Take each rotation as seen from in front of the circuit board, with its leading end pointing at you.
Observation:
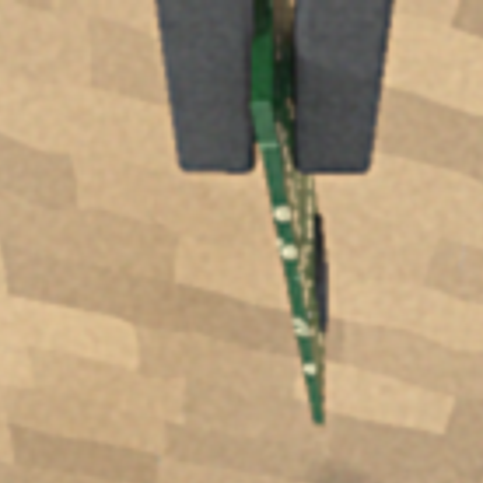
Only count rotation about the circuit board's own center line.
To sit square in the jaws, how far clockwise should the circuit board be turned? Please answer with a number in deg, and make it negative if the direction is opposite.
0.7
